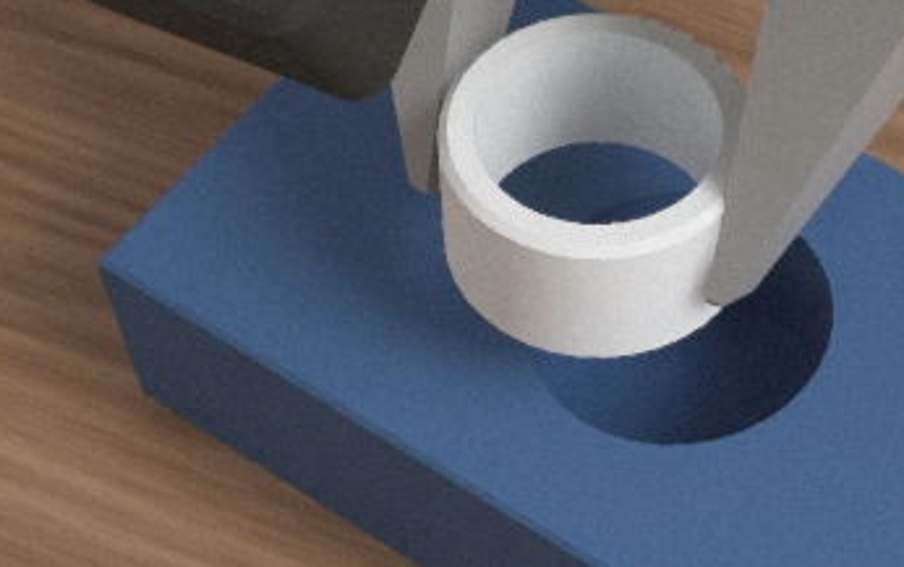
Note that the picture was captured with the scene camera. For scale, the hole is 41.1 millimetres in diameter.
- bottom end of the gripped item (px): (597, 233)
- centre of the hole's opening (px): (677, 315)
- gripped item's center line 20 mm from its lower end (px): (597, 131)
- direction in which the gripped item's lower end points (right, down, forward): [-0.01, 0.51, 0.86]
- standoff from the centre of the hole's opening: 12.2 mm
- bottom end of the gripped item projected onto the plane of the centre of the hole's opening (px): (605, 290)
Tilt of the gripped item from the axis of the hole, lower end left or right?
left
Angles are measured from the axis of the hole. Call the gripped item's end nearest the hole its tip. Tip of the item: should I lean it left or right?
Right.
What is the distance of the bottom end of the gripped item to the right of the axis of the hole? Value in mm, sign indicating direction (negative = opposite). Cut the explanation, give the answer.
-9.2
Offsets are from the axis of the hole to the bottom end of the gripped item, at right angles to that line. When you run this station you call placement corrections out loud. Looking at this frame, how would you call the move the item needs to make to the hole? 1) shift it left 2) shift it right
2
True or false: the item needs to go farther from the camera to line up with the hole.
False
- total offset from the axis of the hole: 10.7 mm
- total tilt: 5°
